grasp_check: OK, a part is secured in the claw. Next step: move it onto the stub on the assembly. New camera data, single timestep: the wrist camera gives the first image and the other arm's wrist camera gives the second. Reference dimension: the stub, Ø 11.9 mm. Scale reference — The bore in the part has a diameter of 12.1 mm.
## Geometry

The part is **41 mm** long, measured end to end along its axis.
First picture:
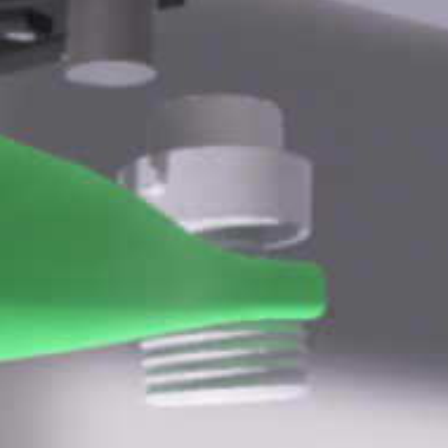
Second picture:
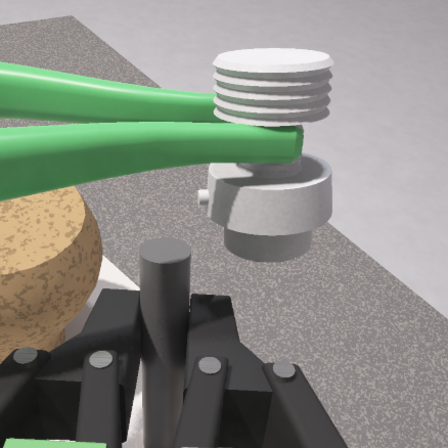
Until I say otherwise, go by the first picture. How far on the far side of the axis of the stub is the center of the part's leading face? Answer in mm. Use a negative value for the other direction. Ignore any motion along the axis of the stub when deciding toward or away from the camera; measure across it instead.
+19

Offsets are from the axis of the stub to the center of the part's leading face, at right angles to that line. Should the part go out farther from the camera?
No

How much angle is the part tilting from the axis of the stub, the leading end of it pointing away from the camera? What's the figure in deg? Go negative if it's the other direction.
+4.5

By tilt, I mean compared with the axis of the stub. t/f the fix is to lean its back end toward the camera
false
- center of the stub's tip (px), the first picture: (110, 74)
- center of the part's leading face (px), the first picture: (213, 116)
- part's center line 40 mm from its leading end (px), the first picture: (227, 390)
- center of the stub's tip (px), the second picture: (165, 249)
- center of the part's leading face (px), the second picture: (267, 242)
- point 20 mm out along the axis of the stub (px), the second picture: (165, 167)
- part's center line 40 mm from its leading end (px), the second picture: (272, 63)
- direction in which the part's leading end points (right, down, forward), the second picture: [0.02, 0.89, 0.46]
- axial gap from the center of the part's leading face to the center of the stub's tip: 1 mm
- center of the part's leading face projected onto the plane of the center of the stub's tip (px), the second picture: (266, 247)
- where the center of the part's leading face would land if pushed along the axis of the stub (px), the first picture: (213, 107)
